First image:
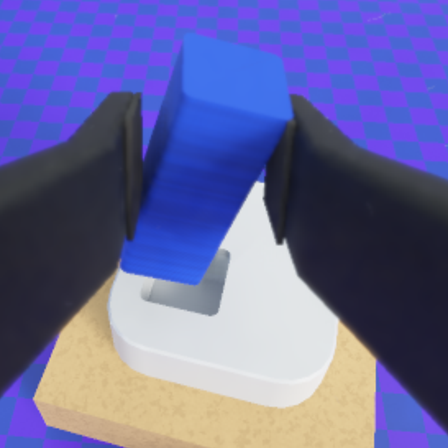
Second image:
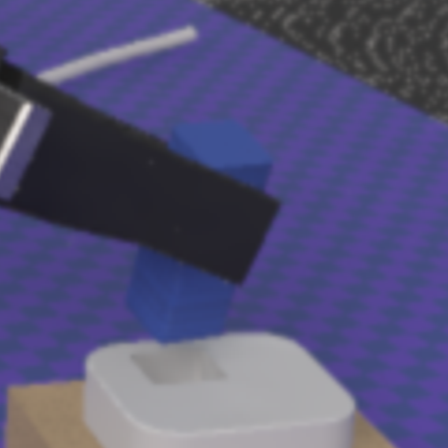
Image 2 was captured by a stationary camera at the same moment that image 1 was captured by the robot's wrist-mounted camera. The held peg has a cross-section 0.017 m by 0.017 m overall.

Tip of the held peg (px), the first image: (162, 245)
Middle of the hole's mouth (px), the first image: (186, 274)
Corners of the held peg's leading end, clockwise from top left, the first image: (126, 207), (200, 222), (200, 286), (119, 271)
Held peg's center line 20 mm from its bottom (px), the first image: (189, 183)
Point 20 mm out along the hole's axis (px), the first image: (188, 219)
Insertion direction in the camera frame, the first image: [0.01, 0.65, 0.76]
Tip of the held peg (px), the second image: (172, 318)
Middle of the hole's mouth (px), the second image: (178, 366)
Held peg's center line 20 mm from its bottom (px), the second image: (194, 242)
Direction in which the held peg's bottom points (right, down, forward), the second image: [-0.24, 0.87, 0.43]
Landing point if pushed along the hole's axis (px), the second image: (170, 356)
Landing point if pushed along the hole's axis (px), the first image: (162, 268)
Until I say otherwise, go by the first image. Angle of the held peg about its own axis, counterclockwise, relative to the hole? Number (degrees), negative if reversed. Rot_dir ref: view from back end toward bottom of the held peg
12.3
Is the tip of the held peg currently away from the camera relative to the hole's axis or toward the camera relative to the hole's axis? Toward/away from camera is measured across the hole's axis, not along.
Away
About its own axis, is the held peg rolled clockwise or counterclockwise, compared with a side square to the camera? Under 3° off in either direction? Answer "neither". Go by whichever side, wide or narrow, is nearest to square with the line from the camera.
Counterclockwise
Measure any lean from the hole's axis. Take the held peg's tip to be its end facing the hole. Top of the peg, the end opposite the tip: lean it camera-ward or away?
Camera-ward
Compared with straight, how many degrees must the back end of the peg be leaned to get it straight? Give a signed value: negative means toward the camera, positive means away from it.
-2.3°
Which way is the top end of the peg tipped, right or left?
It's tipped right.
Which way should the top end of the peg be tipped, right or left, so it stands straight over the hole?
It should be tipped left.
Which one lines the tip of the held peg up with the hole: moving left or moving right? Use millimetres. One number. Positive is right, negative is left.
5.3
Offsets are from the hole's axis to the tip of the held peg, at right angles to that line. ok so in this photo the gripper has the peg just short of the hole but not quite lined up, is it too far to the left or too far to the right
too far to the left
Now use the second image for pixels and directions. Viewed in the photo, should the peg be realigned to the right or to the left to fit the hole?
Right
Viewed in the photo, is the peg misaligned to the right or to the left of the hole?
Left
